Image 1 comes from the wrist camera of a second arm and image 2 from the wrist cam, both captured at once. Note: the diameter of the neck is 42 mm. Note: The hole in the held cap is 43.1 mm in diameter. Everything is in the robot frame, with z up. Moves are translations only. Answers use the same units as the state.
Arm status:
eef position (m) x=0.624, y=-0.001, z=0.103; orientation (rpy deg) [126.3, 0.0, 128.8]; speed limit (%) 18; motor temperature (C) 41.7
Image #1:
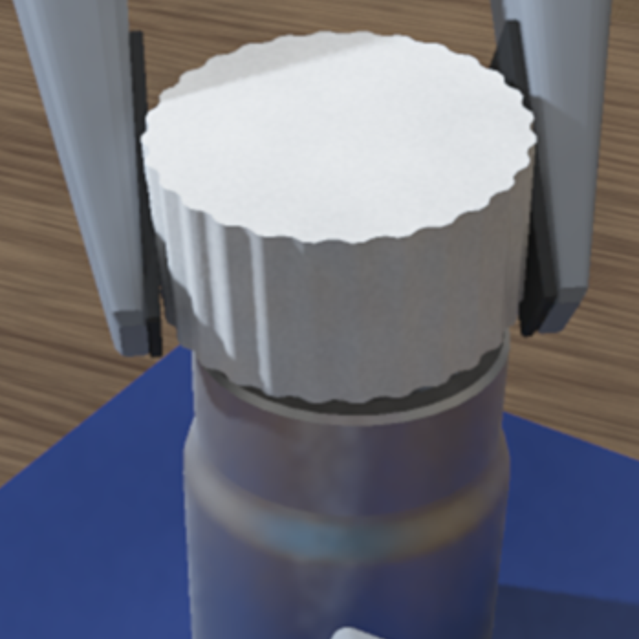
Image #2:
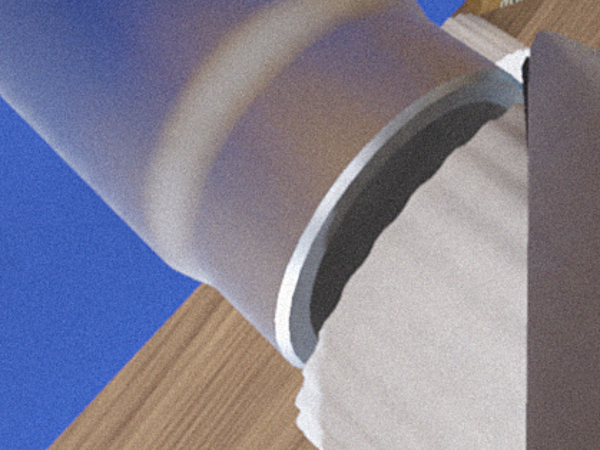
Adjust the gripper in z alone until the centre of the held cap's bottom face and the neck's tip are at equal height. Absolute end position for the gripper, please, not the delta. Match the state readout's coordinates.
x=0.624, y=-0.001, z=0.097
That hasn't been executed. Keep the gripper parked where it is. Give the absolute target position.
x=0.624, y=-0.001, z=0.103
